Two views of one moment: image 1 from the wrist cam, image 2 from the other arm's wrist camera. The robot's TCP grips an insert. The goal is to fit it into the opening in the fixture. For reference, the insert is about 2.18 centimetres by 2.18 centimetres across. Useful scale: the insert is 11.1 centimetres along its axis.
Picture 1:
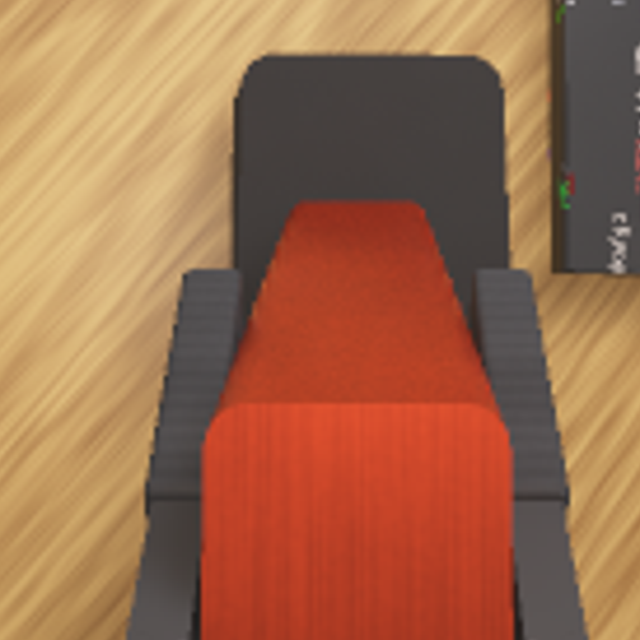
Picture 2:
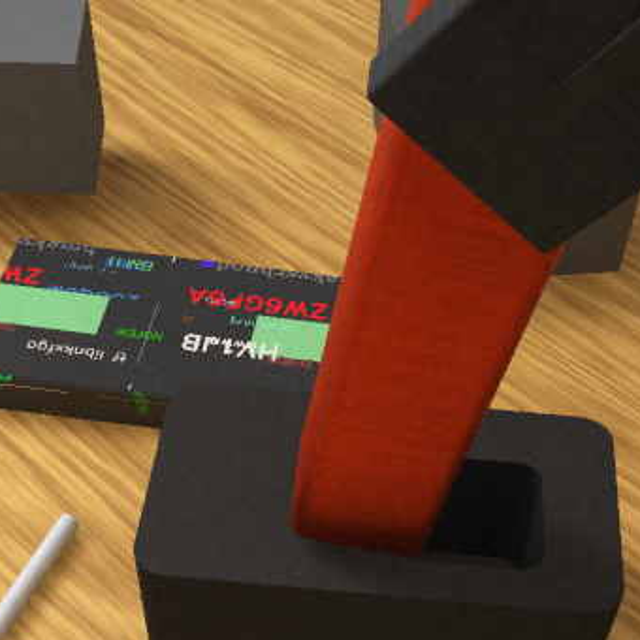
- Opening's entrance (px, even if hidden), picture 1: [361, 393]
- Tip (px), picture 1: [357, 271]
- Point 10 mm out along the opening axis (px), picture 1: [370, 401]
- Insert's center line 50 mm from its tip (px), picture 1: [357, 350]
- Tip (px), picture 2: [361, 491]
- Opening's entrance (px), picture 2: [472, 510]
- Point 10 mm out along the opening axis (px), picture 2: [480, 466]
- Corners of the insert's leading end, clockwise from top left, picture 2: [302, 424], [431, 450], [423, 560], [287, 535]
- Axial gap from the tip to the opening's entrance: 3.1 mm
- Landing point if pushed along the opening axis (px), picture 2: [360, 504]
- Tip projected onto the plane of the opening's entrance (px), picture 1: [354, 271]
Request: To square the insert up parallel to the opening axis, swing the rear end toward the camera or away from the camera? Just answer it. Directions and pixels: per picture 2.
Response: Away
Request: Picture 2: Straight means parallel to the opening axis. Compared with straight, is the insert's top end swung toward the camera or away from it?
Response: The top end is swung toward the camera.
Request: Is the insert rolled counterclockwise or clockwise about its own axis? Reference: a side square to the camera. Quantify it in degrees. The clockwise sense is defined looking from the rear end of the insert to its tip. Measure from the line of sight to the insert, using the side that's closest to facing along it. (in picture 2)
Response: Counterclockwise, 11 degrees
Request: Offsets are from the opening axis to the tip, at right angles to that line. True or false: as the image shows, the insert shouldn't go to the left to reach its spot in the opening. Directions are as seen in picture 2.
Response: True
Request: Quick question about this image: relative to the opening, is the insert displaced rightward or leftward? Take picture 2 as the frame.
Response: It's displaced leftward.
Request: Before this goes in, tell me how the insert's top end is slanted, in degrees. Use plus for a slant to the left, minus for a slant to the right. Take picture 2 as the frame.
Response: -10°
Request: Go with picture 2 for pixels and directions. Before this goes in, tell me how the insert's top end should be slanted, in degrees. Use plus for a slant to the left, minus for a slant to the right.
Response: +10°
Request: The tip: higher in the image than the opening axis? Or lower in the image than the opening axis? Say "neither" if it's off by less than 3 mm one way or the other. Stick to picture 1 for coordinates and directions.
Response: Higher
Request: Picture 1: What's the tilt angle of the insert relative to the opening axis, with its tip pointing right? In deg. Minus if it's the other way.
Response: 8
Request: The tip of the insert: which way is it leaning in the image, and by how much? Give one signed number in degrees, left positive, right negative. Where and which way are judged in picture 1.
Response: -8°
